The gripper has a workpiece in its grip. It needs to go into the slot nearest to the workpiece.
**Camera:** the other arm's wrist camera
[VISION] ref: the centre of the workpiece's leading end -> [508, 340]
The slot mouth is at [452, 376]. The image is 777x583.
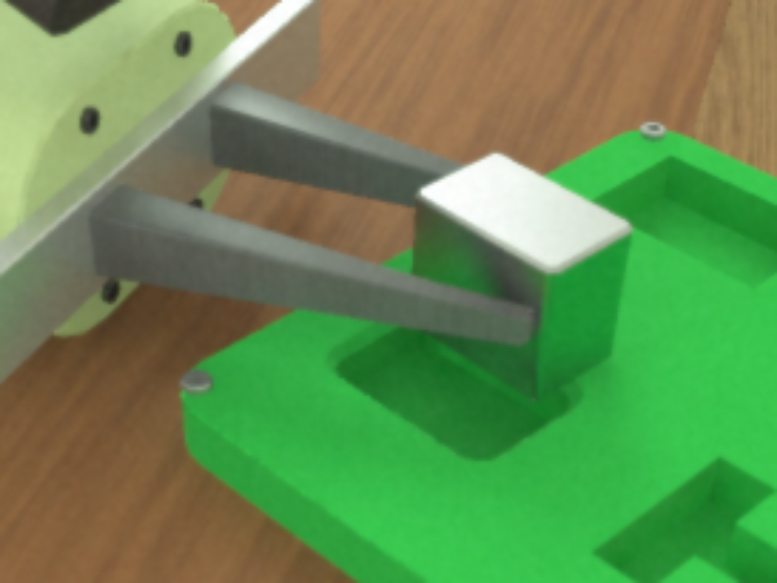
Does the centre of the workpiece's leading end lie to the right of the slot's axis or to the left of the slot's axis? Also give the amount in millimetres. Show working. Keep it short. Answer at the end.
Leading end at [508, 340], slot at [452, 376]
Gap along the axis ≈ 0.3 mm
Pushed straight in, it lands at [508, 341]
Its miss has a component of 52.2 px right
Scale that way ≈ 5.35 px/mm
Offset = 52.2 / 5.35 = 9.8 mm
Answer: 9.8 mm right
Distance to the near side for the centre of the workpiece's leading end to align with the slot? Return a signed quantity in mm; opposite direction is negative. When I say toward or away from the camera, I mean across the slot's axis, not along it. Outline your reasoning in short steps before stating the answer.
Leading end at [508, 340], slot at [452, 376]
Gap along the axis ≈ 0.3 mm
Pushed straight in, it lands at [508, 341]
Its miss has a component of 39.3 px to the far side
Scale that way ≈ 3.24 px/mm
Offset = 39.3 / 3.24 = 12.1 mm
Answer: 12.1
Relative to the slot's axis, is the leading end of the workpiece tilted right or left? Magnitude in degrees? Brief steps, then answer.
Leading end at [508, 340]
20 mm back along its center line: [518, 250]
If it were straight, that would be at [518, 250]
The difference has a component of 0.0 px left
At about 5.56 px/mm, that's 0.0 / 5.56 = 0.0 mm
Its back end leans asin(0.0 / 20) = 0° that way
Answer: 0 degrees
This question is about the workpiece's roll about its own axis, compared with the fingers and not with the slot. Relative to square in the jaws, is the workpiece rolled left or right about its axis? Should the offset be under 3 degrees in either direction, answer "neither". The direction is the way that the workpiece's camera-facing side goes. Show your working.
Across its leading end, its midline runs from [448, 303] to [572, 379]
Square in the fingers, that would run from [431, 317] to [589, 363]
So it's rolled about 22° left
Answer: Left
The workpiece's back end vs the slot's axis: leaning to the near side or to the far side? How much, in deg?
0 degrees
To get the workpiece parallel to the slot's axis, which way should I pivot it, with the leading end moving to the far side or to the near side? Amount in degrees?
0 degrees
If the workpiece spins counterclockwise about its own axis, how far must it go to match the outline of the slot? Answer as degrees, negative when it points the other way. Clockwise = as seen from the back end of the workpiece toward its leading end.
1
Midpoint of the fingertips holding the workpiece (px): [564, 278]
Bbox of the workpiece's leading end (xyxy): [411, 283, 608, 402]
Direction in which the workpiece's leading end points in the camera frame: [-0.01, 0.71, 0.70]
